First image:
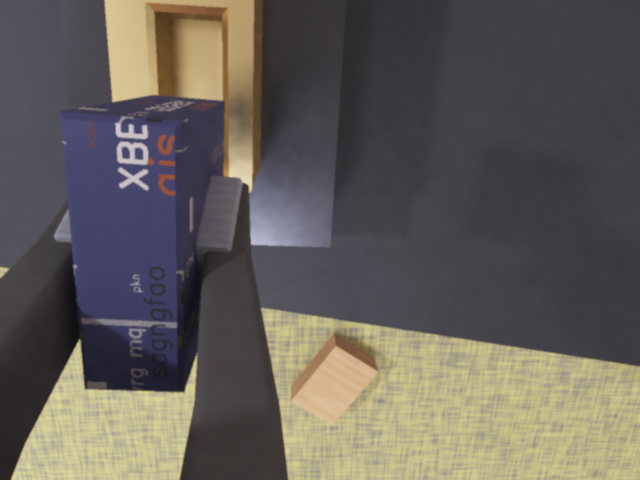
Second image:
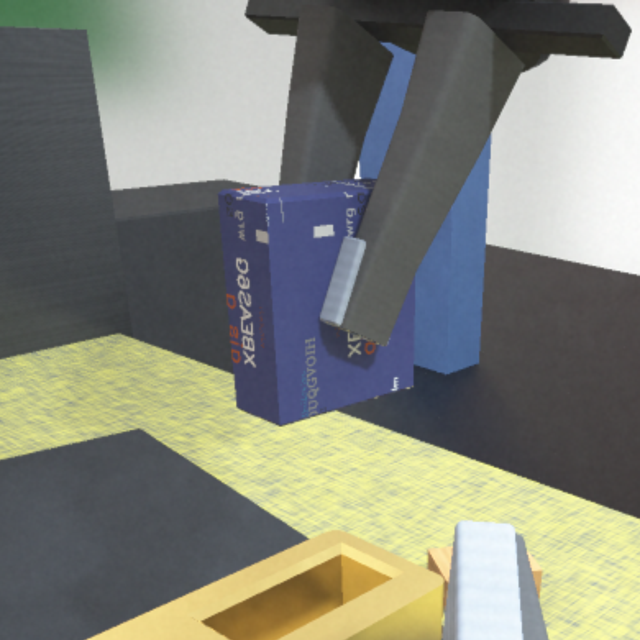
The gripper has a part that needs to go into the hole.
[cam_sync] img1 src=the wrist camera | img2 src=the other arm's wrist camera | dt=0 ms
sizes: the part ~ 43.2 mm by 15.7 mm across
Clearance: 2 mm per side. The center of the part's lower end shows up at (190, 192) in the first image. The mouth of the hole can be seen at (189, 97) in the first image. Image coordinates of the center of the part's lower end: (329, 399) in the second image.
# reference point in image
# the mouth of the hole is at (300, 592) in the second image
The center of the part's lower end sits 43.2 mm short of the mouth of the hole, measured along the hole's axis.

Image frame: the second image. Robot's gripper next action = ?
Shift the part 9.2 mm left and 19.2 mm to the near side. Then guide it straight in.
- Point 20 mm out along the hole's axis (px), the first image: (174, 99)
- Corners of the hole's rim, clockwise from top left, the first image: (152, 10), (221, 14), (222, 174), (160, 171)
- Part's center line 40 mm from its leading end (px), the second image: (323, 222)
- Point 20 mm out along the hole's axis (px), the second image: (296, 521)
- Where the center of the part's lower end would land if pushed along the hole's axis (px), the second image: (334, 554)
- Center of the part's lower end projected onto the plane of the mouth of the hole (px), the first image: (217, 161)
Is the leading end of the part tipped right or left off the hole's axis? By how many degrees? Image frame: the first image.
Left, 0.4 degrees
